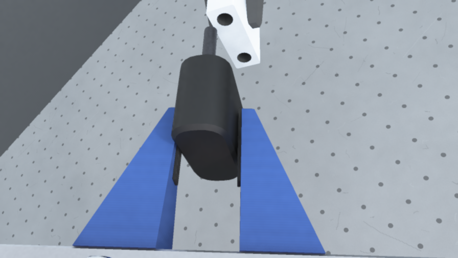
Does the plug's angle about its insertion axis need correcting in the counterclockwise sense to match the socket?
Yes.

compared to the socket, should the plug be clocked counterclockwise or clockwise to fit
counterclockwise

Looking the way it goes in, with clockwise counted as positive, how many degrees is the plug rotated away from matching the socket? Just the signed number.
+11

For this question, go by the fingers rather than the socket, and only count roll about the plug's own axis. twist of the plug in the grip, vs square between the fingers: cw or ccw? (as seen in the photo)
ccw

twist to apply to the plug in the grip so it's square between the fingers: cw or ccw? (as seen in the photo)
cw

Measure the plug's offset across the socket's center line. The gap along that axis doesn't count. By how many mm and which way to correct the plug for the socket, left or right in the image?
6.3 mm right

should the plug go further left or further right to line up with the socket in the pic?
further right

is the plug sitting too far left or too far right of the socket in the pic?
too far left

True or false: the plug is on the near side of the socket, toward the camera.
False
